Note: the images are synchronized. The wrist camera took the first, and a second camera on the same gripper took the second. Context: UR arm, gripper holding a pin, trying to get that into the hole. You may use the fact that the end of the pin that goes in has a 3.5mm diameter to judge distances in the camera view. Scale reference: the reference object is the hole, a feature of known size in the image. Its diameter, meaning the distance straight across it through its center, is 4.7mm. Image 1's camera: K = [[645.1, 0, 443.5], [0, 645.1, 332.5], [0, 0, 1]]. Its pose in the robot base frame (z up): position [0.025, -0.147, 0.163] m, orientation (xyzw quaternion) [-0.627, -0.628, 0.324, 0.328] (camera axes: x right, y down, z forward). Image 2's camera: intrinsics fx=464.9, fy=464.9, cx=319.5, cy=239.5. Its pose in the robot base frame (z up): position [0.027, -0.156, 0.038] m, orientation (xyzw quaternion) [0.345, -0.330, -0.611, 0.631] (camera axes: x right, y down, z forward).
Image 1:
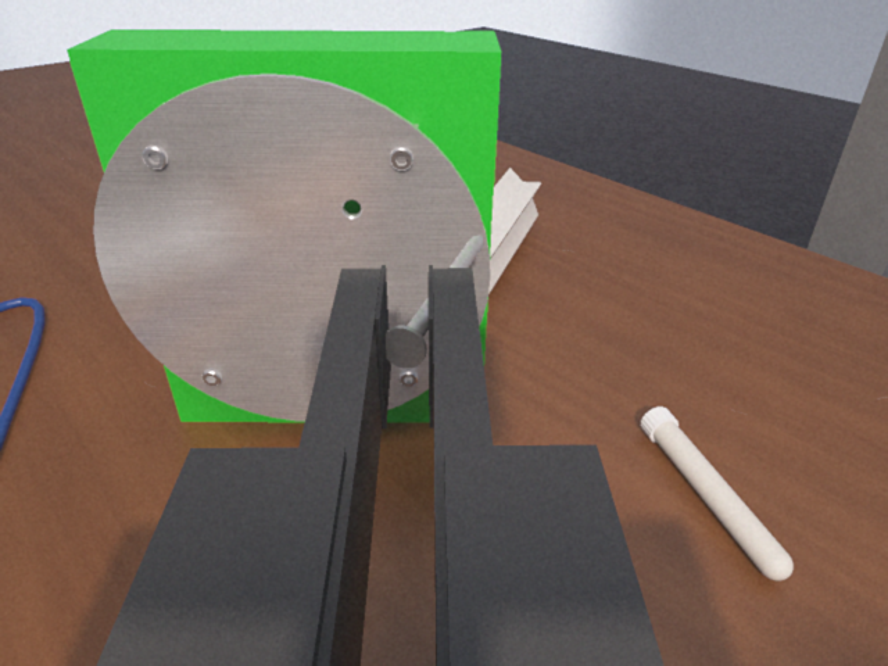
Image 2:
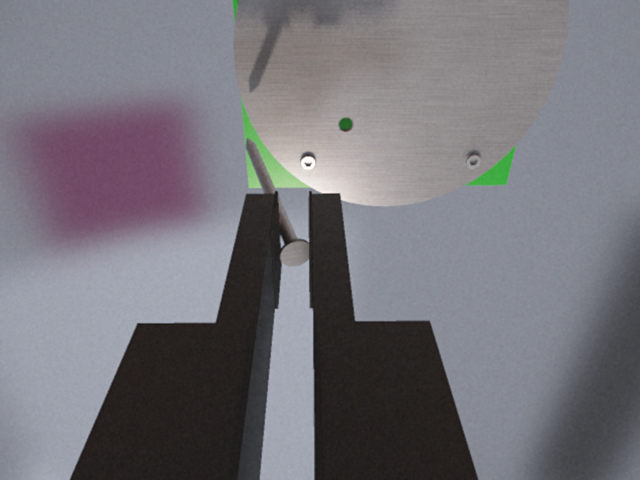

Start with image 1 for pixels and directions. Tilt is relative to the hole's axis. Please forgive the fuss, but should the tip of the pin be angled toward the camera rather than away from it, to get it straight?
Yes

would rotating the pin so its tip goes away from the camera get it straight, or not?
no

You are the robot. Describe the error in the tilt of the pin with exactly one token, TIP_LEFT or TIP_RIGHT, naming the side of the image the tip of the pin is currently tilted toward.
TIP_RIGHT

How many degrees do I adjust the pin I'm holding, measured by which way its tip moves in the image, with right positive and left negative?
-16°
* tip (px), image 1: (481, 235)
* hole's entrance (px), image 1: (351, 209)
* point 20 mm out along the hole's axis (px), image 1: (342, 244)
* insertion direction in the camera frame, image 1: [0.00, -0.57, 0.82]
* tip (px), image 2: (247, 138)
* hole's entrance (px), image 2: (345, 124)
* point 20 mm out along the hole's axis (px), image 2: (351, 145)
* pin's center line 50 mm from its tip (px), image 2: (287, 233)
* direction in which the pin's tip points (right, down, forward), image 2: [-0.31, -0.62, 0.73]
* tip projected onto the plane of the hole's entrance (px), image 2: (251, 123)
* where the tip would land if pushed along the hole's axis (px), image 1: (478, 211)
